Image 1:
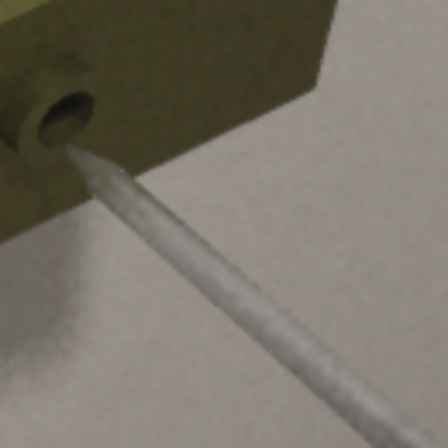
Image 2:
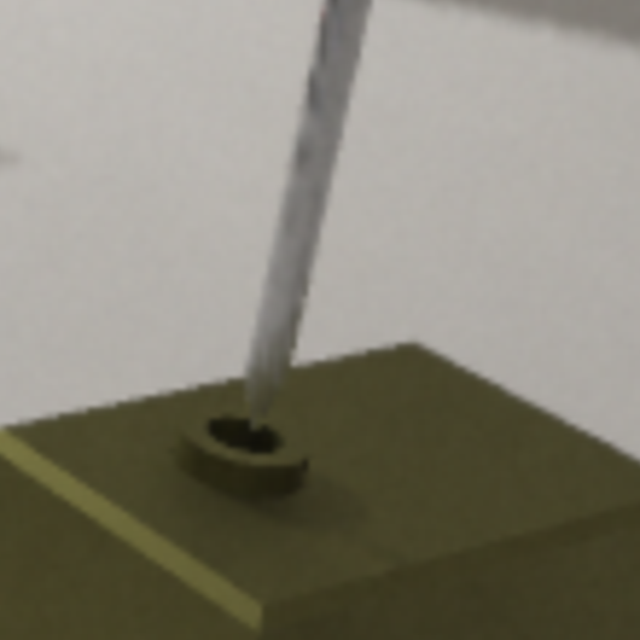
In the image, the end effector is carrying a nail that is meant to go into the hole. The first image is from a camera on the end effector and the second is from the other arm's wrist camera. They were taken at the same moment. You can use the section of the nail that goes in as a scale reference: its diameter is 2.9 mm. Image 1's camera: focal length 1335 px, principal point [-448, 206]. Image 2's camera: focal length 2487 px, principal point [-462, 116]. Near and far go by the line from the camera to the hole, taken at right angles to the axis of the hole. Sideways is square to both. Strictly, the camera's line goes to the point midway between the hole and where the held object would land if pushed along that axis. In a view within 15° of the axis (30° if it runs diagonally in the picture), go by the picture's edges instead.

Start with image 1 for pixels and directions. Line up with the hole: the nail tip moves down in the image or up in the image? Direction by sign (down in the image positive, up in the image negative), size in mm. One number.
-1

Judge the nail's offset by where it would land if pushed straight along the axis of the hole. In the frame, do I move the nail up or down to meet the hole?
up

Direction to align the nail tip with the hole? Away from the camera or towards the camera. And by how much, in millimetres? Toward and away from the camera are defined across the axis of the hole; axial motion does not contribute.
towards, 1 mm
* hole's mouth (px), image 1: [65, 120]
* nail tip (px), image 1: [66, 146]
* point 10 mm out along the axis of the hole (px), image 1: [153, 193]
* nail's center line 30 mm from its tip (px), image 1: [369, 412]
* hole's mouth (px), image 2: [244, 434]
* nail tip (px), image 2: [254, 429]
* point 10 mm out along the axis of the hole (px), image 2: [272, 303]
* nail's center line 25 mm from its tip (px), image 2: [328, 88]
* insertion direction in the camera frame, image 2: [-0.09, 0.94, 0.34]
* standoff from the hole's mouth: 1 mm
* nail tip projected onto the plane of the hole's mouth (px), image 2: [251, 445]
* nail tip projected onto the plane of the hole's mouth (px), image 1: [56, 137]
